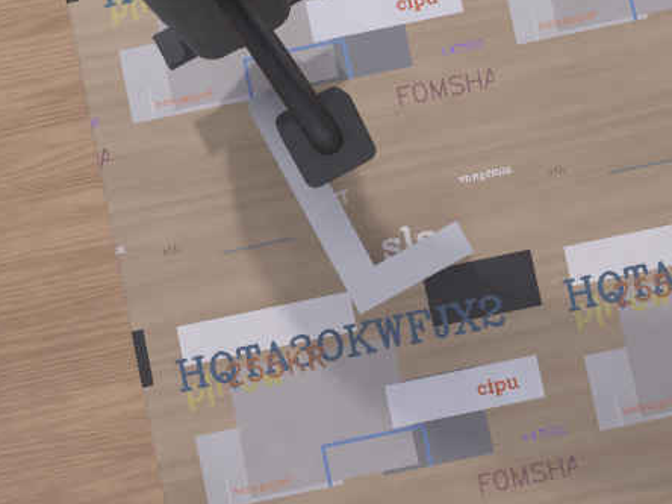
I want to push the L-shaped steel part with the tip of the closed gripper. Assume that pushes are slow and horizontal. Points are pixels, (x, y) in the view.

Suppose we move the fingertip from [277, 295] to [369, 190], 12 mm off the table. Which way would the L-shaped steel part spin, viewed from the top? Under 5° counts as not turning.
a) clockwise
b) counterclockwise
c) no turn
c
